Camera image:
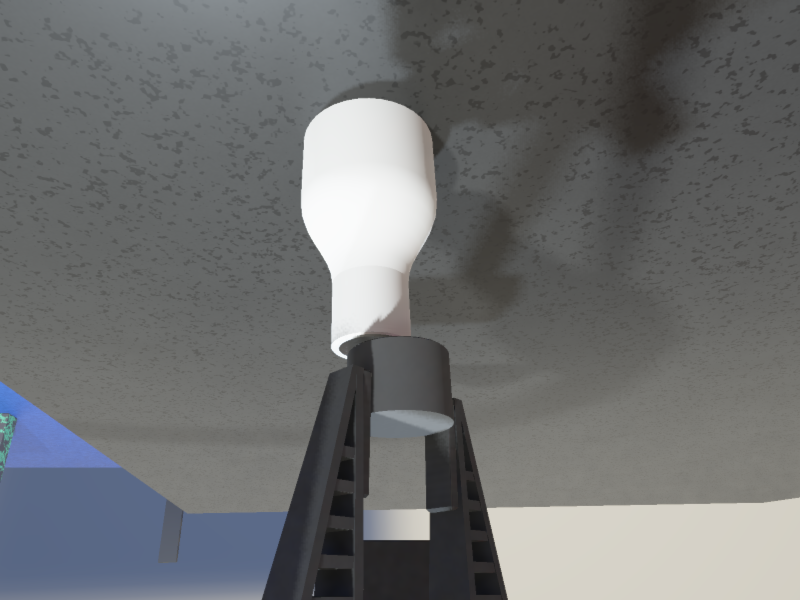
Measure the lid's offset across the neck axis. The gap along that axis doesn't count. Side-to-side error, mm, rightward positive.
5.4 mm

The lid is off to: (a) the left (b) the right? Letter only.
b

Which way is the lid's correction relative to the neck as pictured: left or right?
Left

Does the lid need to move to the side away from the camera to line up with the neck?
Yes

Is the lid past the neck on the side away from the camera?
No

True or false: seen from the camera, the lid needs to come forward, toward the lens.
False
